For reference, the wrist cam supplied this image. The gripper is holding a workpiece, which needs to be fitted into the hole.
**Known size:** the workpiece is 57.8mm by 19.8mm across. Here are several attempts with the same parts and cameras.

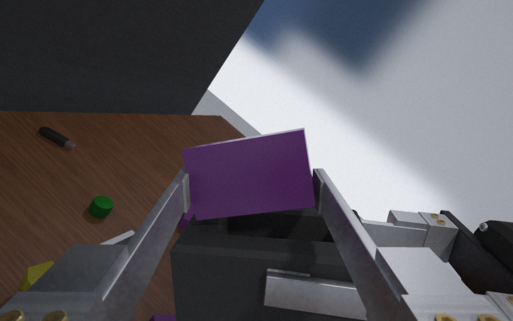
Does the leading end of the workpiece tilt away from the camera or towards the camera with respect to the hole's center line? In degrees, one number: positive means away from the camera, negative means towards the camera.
-10.5
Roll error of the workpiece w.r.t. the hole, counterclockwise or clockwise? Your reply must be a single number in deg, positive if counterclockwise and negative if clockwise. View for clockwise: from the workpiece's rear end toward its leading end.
-3.2
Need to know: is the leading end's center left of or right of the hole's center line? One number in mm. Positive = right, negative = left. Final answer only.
-12.9
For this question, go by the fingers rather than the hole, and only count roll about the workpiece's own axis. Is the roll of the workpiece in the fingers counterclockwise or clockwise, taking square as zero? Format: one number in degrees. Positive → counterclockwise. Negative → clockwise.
-11.1
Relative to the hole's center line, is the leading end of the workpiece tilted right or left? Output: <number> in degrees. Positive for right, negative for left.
11.4
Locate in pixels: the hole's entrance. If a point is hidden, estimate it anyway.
(281, 222)
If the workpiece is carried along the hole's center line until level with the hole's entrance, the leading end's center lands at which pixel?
(256, 229)
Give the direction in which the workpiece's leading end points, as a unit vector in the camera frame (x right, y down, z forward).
[0.18, 0.98, 0.13]

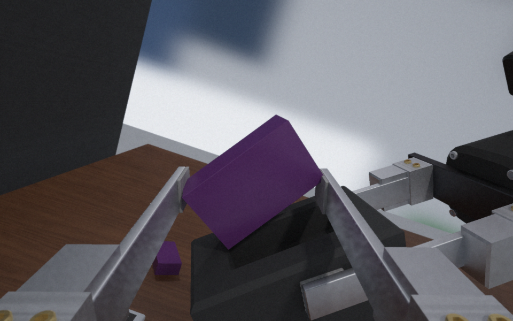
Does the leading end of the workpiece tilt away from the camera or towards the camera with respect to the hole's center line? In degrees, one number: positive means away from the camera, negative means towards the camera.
2.1
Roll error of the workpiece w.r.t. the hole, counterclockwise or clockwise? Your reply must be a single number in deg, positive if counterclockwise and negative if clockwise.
0.6
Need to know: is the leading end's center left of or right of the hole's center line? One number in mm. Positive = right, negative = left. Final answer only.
-4.0
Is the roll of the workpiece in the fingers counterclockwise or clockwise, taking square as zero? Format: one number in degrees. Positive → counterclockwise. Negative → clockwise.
14.1
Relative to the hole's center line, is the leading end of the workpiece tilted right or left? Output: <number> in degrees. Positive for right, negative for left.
18.0
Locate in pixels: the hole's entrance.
(286, 228)
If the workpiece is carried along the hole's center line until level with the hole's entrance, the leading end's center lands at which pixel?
(277, 223)
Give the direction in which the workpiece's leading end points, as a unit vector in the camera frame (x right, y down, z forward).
[0.55, 0.76, 0.35]

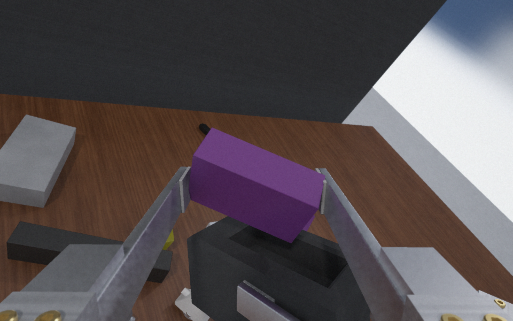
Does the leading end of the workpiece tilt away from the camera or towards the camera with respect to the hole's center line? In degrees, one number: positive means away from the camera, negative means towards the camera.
31.2
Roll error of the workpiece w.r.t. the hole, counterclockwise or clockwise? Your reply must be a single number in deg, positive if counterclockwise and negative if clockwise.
24.8
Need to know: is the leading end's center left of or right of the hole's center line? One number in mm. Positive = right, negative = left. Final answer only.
-22.3
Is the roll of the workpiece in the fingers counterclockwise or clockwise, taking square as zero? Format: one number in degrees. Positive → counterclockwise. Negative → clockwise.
-18.3
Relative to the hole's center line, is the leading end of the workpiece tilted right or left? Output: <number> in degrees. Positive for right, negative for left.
-15.0
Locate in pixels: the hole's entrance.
(285, 245)
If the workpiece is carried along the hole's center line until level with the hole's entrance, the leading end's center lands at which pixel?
(245, 245)
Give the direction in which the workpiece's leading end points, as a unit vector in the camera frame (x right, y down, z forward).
[-0.24, 0.63, 0.74]

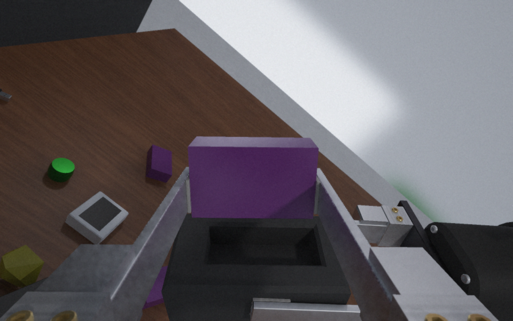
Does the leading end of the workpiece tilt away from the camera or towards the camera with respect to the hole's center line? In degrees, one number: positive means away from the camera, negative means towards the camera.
-19.3
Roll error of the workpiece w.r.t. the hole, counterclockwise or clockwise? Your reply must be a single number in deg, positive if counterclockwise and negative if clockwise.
-1.2
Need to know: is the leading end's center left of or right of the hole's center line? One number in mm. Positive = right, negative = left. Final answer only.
-6.7
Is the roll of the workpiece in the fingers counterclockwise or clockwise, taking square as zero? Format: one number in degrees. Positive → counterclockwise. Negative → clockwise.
0.0
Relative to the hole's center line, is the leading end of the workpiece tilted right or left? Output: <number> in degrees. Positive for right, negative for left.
3.0
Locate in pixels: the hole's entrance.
(262, 242)
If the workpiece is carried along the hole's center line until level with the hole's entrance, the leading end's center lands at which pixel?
(250, 244)
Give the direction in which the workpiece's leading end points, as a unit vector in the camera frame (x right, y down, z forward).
[-0.01, 0.95, 0.30]

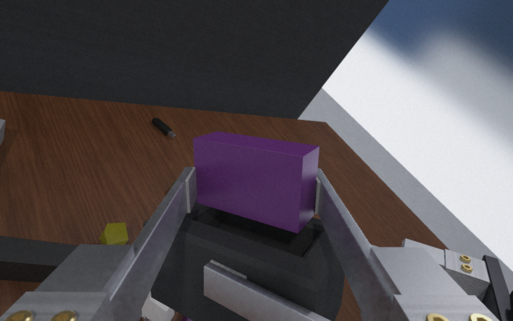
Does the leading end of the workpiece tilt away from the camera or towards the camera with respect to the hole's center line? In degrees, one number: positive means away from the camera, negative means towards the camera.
0.0
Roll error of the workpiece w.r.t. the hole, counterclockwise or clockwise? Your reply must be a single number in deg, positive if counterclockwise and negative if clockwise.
0.0
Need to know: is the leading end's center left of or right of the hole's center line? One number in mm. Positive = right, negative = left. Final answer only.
-0.6
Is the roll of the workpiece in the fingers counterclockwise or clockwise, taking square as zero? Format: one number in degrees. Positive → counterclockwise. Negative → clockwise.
-30.8
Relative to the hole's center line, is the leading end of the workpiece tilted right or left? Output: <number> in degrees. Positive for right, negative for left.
0.0
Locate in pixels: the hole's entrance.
(253, 221)
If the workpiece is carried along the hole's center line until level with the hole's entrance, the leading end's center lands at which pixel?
(252, 222)
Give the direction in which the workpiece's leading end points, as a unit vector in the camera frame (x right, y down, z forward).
[-0.01, 0.95, 0.30]
